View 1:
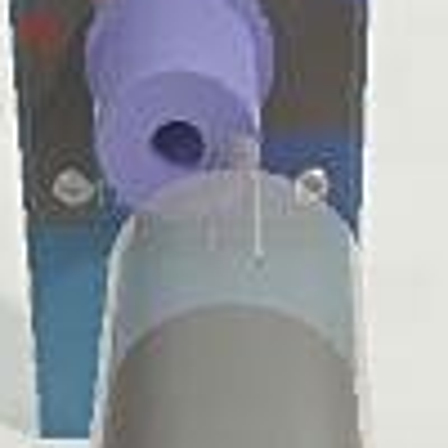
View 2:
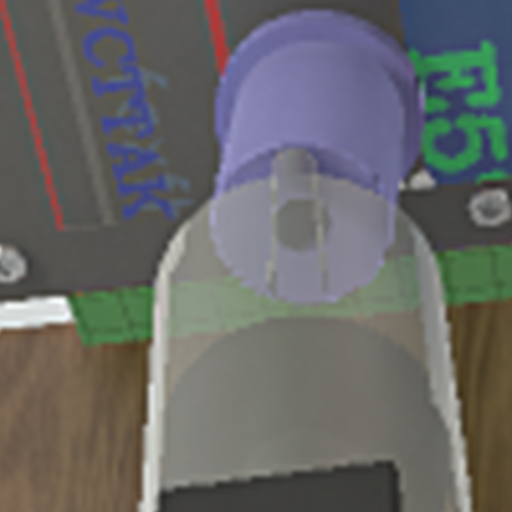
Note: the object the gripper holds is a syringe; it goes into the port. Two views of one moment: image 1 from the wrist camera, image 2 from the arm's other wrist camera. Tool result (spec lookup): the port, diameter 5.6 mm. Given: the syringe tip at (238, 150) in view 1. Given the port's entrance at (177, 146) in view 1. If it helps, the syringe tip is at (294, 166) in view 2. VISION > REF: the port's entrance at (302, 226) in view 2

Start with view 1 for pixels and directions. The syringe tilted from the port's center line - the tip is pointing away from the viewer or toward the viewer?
Toward
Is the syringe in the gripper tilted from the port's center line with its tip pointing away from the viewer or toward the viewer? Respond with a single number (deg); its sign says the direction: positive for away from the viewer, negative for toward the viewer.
-5
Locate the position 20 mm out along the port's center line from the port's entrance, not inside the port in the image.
(175, 235)
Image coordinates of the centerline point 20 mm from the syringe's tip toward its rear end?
(236, 256)
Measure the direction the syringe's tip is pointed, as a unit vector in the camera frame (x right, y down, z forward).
[0.01, -0.66, 0.75]
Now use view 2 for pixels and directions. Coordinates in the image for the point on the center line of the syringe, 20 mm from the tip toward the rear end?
(297, 277)
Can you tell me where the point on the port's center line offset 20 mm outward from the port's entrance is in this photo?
(284, 337)
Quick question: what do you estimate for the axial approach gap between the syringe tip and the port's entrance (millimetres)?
0.3
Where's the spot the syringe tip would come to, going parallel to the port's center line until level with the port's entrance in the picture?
(294, 165)
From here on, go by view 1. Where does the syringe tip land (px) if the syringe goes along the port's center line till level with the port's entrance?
(238, 149)
